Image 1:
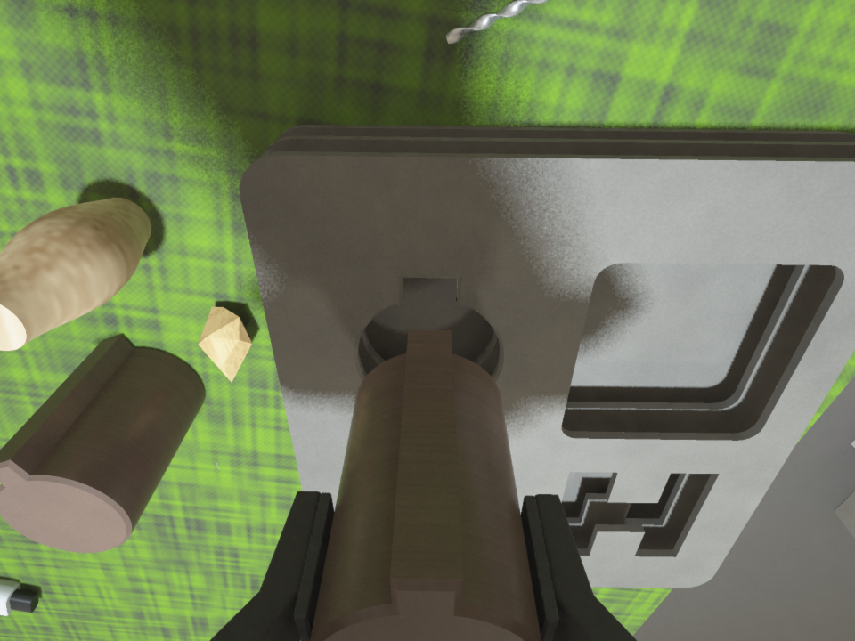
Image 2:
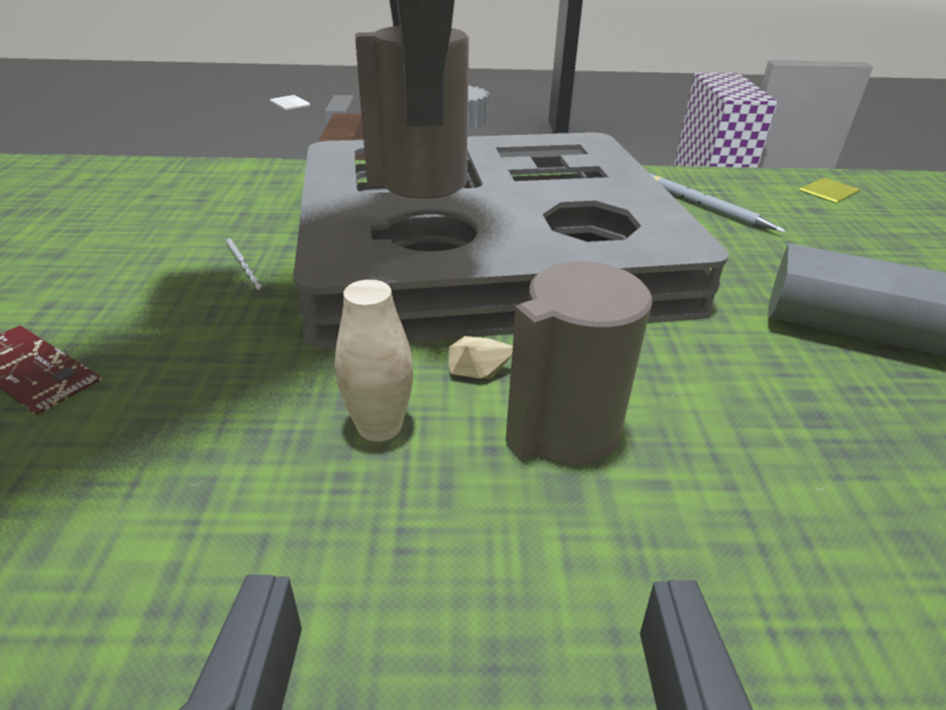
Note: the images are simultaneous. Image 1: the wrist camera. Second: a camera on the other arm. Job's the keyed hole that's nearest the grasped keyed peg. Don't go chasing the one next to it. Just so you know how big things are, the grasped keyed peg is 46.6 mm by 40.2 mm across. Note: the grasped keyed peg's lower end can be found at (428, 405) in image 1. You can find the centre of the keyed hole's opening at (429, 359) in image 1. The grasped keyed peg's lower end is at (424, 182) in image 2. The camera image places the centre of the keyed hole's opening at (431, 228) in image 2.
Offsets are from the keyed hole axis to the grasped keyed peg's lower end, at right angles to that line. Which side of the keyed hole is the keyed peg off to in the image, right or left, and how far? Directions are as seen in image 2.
Left, 2.9 mm

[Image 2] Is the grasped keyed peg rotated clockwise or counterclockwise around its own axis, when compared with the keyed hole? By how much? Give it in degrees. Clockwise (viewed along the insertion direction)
0 degrees

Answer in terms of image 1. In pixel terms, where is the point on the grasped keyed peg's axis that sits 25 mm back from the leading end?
(427, 481)

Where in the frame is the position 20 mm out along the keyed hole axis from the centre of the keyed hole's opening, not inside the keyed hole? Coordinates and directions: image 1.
(428, 403)

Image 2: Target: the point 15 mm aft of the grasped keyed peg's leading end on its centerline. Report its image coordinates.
(423, 150)

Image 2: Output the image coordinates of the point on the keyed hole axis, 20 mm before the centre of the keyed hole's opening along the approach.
(430, 189)

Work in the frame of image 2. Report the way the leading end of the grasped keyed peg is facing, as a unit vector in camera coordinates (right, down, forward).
[-0.02, 0.79, 0.61]

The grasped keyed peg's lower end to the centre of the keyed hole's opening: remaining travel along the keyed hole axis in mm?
23.8 mm

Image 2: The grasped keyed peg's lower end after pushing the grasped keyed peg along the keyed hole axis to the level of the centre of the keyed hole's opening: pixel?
(425, 228)

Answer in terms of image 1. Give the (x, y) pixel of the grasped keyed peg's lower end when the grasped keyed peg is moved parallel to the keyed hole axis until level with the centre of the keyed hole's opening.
(429, 352)
